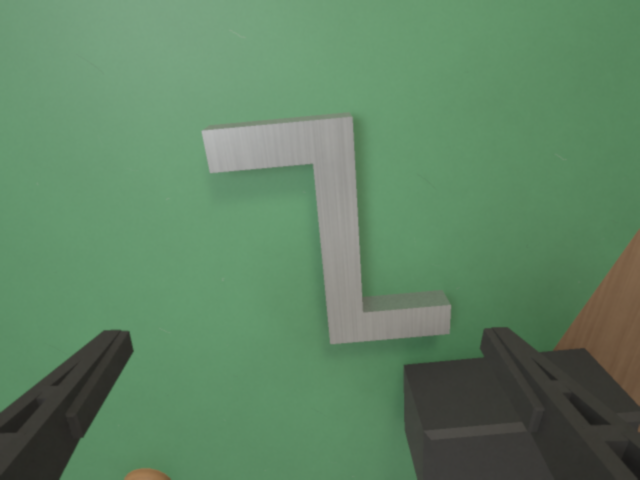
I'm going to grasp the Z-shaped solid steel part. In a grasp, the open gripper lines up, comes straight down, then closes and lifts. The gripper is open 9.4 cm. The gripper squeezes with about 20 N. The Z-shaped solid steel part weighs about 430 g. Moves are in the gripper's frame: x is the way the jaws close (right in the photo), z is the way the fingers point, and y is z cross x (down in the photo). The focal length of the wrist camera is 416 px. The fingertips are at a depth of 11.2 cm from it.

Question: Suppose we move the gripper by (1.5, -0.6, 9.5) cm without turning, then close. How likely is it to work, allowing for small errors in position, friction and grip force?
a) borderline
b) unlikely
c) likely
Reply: c

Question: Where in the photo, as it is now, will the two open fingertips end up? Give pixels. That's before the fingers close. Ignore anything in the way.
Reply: (239, 202) and (438, 202)

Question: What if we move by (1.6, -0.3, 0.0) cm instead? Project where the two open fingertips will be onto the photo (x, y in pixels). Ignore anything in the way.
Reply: (192, 330) and (541, 328)

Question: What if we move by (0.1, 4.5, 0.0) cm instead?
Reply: (162, 458) and (461, 453)
